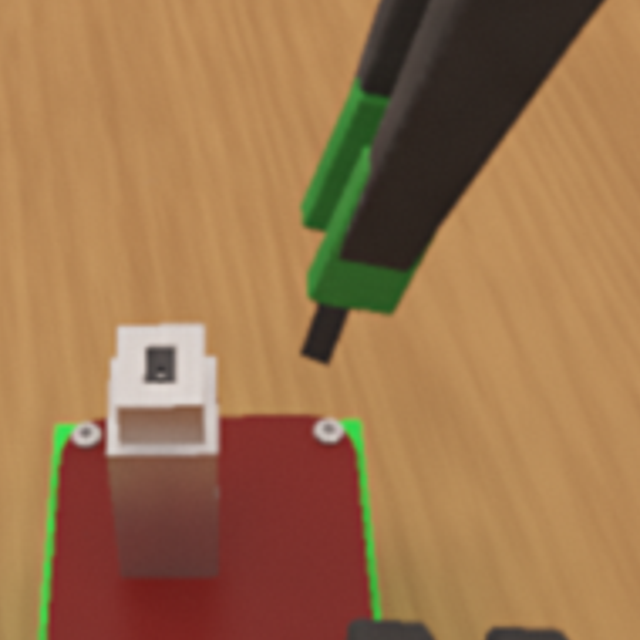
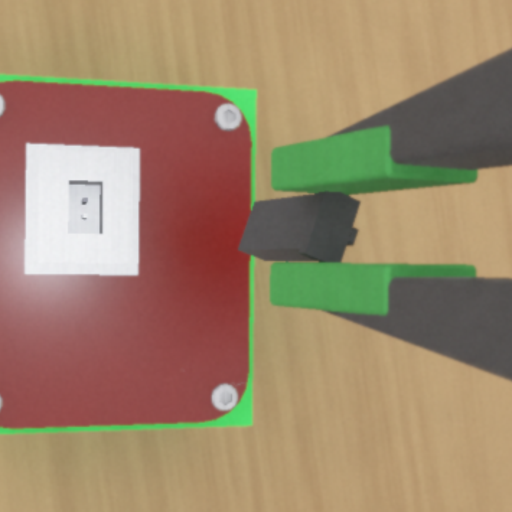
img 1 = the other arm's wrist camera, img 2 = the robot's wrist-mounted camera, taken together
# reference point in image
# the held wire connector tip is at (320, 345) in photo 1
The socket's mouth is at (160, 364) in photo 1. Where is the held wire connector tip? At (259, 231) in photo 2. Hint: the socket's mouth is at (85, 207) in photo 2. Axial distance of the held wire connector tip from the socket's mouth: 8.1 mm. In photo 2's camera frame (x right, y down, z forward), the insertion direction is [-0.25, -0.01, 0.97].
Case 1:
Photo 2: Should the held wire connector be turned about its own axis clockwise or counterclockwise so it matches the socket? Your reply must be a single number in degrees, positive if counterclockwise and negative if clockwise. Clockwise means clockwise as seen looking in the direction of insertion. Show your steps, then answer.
Across its lower end, its midline runs from (250, 255) to (267, 207)
Matched to the socket, that would run from (258, 257) to (259, 205)
So it's rolled about 20° clockwise
Answer: 20

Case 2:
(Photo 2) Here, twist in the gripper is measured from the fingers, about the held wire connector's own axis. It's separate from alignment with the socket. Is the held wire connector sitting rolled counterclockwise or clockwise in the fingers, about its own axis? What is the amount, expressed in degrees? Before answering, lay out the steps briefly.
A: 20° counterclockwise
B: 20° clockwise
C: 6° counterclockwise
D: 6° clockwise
Across its lower end, its midline runs from (250, 255) to (267, 207)
Square in the fingers, that would run from (258, 257) to (259, 205)
So it's rolled about 20° clockwise
Answer: B

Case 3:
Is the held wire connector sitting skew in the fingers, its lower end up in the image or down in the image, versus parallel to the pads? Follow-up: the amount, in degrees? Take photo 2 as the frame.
0°

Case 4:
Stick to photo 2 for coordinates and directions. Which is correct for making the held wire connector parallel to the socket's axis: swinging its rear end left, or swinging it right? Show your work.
Lower end at (259, 231)
20 mm back along its center line: (319, 227)
If it were straight, that would be at (292, 228)
The difference has a component of 28.4 px right
At about 7.11 px/mm, that's 28.4 / 7.11 = 4.0 mm
Its rear end leans asin(4.0 / 20) = 12° that way, so its lower end points left
Answer: left

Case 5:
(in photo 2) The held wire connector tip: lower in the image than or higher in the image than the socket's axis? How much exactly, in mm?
lower, 3.8 mm

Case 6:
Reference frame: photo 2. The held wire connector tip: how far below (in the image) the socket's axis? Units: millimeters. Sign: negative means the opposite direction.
3.8
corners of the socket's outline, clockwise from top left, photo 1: (144, 346), (176, 345), (176, 383), (143, 384)
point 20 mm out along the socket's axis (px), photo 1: (155, 281)
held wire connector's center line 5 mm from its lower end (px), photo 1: (327, 324)
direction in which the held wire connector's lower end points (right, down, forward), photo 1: [-0.16, 0.66, 0.74]
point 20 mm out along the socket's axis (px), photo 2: (91, 200)
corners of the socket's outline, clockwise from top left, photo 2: (68, 180), (103, 181), (102, 234), (68, 233)
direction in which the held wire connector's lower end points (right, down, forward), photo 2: [-0.44, -0.01, 0.90]
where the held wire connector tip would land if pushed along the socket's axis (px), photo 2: (248, 232)
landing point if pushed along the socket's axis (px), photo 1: (318, 377)
